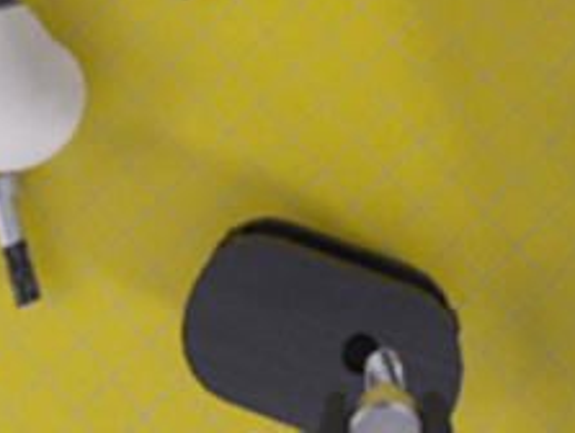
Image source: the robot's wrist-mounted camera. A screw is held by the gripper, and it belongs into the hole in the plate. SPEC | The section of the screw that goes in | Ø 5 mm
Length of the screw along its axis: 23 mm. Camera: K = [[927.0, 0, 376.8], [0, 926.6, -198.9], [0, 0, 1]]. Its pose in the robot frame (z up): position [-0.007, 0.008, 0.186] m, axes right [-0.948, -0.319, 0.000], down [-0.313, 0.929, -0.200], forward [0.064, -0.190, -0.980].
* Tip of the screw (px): (384, 367)
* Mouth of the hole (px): (360, 353)
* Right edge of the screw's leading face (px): (401, 368)
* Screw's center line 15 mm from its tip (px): (385, 416)
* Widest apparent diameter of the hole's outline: 43 px
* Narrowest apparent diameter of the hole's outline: 39 px
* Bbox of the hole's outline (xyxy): [341, 332, 380, 375]
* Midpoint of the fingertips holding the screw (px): (385, 410)
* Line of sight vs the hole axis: 19 deg
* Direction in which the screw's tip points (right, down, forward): [0.00, 0.20, 0.98]
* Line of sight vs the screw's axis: 20 deg
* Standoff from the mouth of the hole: 26 mm
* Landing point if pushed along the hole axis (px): (383, 304)
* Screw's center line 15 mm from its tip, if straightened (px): (385, 416)
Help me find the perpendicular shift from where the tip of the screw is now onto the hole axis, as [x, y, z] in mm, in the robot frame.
[1.1, 8.2, 0.0]
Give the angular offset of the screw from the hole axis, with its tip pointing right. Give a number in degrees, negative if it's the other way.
0
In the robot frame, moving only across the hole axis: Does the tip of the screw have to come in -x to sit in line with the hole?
No
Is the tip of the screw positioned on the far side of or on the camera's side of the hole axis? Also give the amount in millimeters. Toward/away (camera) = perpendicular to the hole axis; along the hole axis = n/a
Camera's side, 8 mm
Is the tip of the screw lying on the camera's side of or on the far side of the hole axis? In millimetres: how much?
Camera's side, 8 mm
